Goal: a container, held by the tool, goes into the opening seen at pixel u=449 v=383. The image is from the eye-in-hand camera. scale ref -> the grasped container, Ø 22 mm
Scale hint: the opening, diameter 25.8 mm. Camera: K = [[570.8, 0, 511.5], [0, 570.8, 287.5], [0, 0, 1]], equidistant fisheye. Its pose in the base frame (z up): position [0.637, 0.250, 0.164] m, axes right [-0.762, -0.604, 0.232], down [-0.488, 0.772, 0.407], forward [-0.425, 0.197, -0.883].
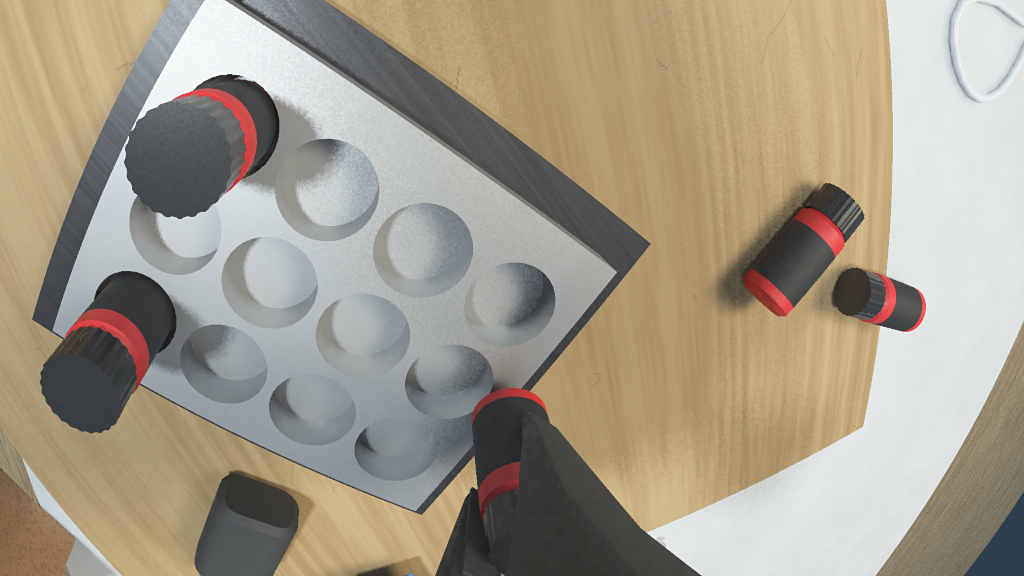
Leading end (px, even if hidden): (508, 413)
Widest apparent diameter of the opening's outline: 89 px
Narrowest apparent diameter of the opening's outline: 73 px
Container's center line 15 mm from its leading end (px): (514, 448)
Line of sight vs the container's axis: 41 degrees
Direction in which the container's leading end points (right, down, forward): [-0.11, -0.46, 0.88]
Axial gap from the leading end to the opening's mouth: 5.5 mm
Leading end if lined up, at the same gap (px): (452, 394)
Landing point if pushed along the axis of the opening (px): (504, 402)
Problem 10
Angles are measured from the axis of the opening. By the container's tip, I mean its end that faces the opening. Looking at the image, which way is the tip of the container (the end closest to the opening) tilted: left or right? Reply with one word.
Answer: right
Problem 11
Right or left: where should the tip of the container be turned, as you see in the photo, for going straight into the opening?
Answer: left
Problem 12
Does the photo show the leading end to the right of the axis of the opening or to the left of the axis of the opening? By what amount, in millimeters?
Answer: 13.6 mm right
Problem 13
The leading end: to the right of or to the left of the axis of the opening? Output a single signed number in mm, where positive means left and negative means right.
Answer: -13.6
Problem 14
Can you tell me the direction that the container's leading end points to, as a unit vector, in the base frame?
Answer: [-0.06, -0.11, -0.99]
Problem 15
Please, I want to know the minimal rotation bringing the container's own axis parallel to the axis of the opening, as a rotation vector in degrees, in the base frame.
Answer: [7, -4, 0]
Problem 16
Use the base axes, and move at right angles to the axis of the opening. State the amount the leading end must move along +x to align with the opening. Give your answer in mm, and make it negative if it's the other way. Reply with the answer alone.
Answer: 18.6
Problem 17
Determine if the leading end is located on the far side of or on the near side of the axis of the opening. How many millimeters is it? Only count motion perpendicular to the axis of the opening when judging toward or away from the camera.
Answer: 12.9 mm to the far side
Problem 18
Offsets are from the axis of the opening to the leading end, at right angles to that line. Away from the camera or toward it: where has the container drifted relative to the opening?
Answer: Away from it
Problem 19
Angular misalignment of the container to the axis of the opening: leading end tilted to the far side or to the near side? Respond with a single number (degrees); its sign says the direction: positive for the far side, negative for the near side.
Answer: -1
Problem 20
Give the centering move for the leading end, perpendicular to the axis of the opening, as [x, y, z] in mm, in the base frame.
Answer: [18.6, 2.5, 0.0]
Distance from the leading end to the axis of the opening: 18.8 mm
